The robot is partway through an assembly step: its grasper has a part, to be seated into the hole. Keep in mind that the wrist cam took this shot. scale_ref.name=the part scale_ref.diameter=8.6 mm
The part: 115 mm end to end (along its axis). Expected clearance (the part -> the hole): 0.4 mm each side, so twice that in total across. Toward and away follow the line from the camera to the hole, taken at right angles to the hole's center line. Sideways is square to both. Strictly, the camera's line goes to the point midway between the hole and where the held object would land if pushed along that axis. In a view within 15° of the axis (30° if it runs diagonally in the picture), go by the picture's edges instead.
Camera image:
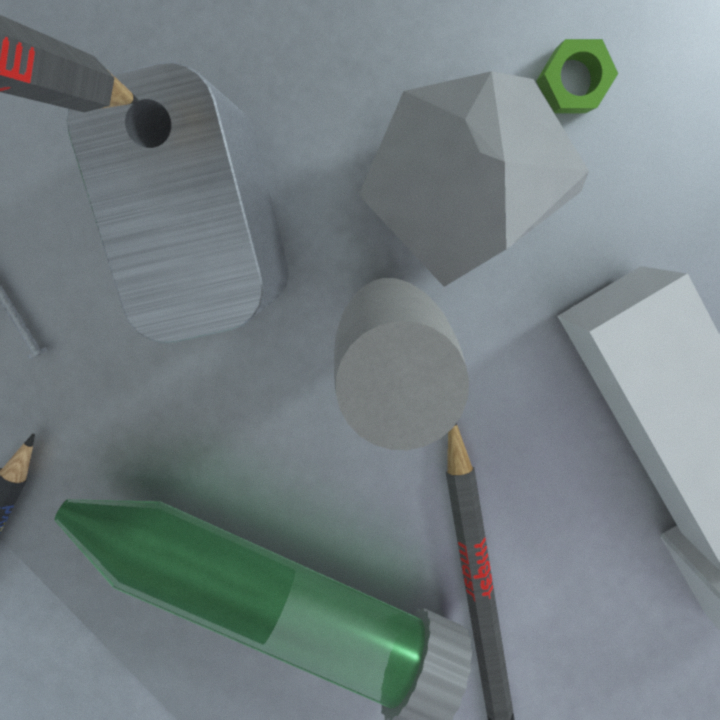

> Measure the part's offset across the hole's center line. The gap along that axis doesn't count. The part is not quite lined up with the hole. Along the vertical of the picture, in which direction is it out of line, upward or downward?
Upward
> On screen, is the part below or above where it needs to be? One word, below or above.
above
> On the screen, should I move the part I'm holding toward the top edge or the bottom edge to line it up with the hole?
bottom
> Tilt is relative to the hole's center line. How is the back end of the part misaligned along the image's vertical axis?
Tilted down
